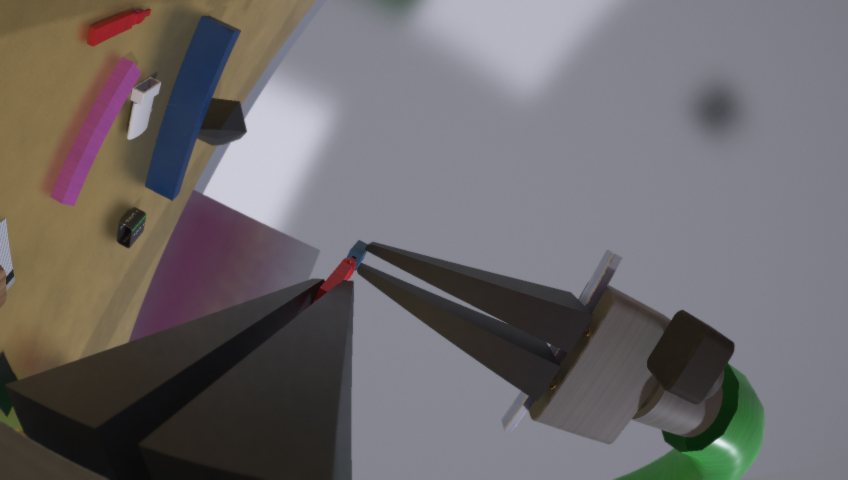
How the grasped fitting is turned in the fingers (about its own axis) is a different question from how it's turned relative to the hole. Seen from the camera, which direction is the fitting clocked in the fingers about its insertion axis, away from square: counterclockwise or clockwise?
clockwise
